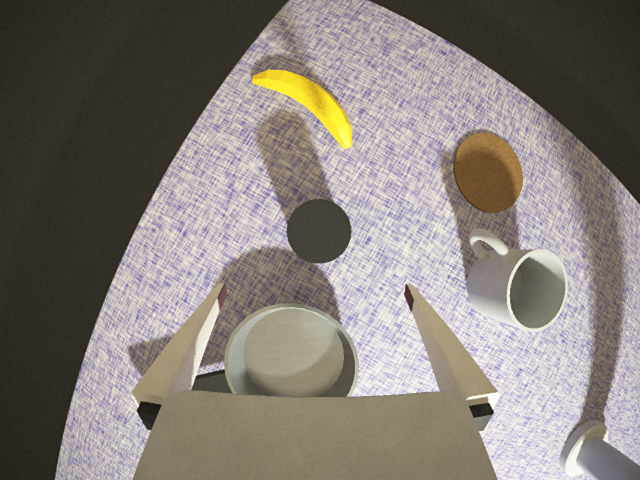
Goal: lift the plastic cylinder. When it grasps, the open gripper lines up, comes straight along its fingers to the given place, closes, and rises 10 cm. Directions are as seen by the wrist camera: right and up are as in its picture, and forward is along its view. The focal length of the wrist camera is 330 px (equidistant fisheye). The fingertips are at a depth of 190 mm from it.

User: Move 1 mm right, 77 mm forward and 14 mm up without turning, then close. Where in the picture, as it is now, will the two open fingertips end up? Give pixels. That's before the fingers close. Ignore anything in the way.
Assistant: (253, 258) and (382, 259)

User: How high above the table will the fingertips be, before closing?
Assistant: 46 mm

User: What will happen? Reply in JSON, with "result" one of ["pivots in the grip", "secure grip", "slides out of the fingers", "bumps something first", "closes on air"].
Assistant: {"result": "slides out of the fingers"}

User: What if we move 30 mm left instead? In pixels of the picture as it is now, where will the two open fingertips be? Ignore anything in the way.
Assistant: (181, 286) and (355, 290)

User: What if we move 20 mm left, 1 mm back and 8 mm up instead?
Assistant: (195, 274) and (373, 277)

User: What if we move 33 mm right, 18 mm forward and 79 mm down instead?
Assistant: (286, 398) and (436, 392)

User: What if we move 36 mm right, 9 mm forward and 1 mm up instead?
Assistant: (288, 285) and (454, 283)
